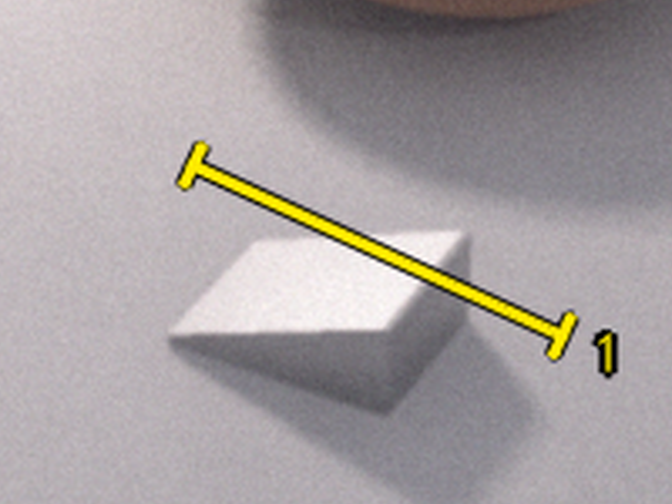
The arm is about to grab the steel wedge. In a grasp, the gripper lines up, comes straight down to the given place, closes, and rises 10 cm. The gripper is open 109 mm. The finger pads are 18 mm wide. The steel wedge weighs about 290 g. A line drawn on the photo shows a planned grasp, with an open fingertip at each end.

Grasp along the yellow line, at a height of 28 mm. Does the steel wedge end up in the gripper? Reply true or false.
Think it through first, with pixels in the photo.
Open fingertips: [193, 165] and [562, 336]
Way in: clear.
Between the pads: nothing. They close 2 mm short of it.
Answer: false
